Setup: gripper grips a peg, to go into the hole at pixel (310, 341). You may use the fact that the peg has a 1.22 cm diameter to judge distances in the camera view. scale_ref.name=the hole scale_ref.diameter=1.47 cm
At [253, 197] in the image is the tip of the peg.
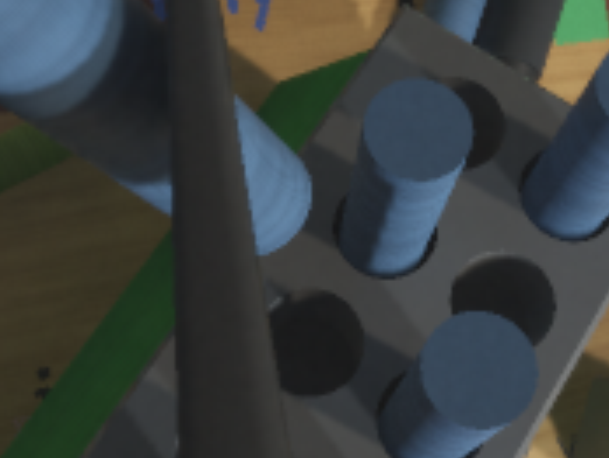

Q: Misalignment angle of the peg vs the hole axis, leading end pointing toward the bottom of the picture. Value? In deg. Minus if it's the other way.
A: -1
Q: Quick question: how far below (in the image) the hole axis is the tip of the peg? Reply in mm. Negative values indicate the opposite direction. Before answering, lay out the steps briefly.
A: Leading end at [253, 197], hole at [310, 341]
Gap along the axis ≈ 43.3 mm
Pushed straight in, it lands at [256, 299]
Its miss has a component of 41.2 px toward the top of the picture
Scale that way ≈ 7.31 px/mm
Offset = 41.2 / 7.31 = 5.6 mm
Answer: -5.6
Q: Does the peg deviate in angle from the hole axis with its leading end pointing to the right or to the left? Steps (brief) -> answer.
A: Leading end at [253, 197]
30 mm back along its center line: [117, 87]
If it were straight, that would be at [251, 74]
The difference has a component of 134.9 px to the left
At about 13.01 px/mm, that's 134.9 / 13.01 = 10.4 mm
Its back end leans asin(10.4 / 30) = 20° that way, so its leading end points to the right
Answer: Right
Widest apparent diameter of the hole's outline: 110 px
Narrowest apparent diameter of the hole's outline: 108 px
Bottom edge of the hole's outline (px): [309, 396]
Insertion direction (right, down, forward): [-0.09, 0.35, 0.93]
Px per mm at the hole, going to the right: 7.5
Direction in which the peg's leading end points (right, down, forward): [0.26, 0.32, 0.91]
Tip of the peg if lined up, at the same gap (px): [326, 253]
